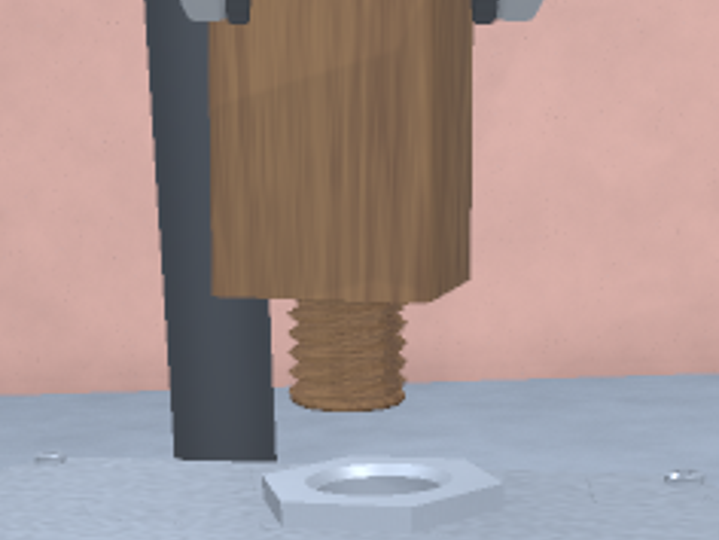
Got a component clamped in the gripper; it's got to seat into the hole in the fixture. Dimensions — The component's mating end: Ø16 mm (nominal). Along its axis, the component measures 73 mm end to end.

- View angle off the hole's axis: 78 degrees
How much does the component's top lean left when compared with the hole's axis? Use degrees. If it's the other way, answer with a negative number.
-2
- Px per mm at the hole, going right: 7.3
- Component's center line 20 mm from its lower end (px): [347, 248]
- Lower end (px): [347, 400]
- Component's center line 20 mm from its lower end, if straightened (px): [342, 248]
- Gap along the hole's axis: 11.1 mm
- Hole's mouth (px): [378, 478]
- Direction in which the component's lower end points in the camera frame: [0.01, 0.96, 0.26]
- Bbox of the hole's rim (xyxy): [315, 465, 441, 493]
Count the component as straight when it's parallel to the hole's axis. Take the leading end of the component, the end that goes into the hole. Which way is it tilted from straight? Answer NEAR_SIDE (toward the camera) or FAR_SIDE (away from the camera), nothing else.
FAR_SIDE
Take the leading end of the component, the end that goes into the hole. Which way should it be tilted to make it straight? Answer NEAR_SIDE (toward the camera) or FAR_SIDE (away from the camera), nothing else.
NEAR_SIDE
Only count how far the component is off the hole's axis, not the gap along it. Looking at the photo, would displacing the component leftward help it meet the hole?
No
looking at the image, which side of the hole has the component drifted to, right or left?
left
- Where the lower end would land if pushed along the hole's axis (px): [350, 481]
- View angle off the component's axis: 78 degrees
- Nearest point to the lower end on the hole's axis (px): [376, 397]
